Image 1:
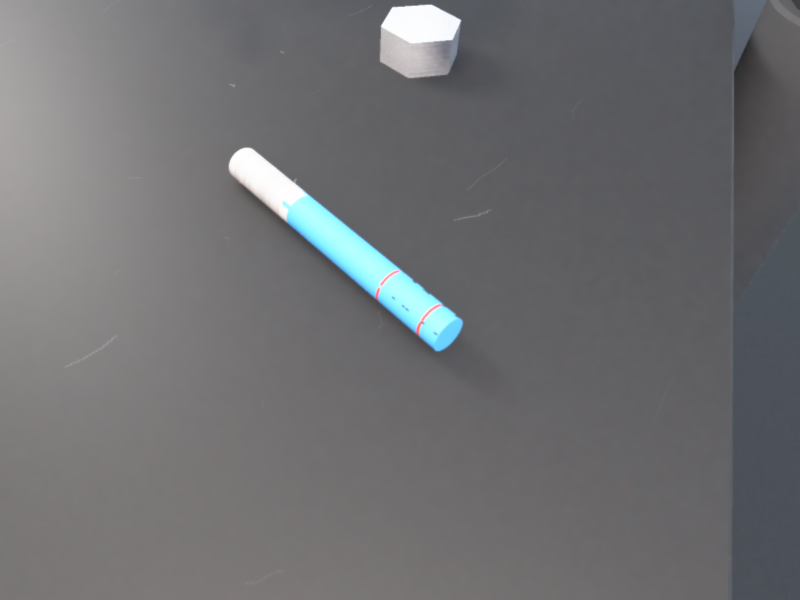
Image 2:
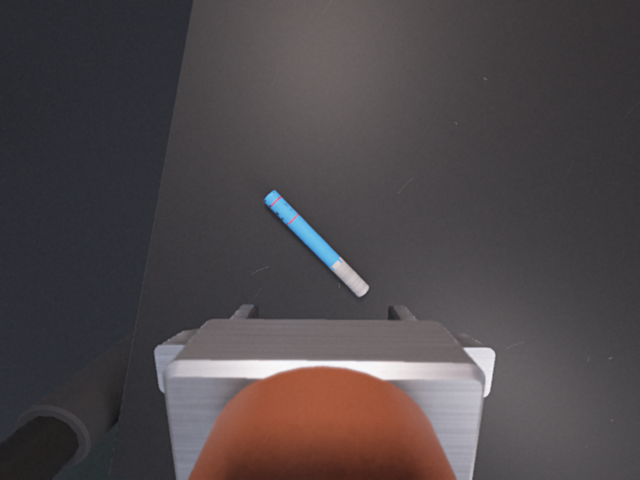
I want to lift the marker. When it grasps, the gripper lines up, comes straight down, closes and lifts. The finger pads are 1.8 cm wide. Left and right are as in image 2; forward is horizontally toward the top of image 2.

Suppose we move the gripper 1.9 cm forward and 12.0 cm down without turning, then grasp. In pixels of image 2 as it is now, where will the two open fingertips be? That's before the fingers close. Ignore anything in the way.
[286, 244] and [359, 245]

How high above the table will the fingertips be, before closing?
0.6 cm

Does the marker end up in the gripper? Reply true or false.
true

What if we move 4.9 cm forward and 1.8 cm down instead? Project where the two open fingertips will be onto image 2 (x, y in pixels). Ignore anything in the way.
[262, 231] and [384, 232]

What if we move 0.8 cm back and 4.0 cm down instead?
[273, 301] and [373, 302]

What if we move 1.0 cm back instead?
[260, 334] and [386, 335]

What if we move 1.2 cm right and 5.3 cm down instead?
[290, 285] and [385, 285]
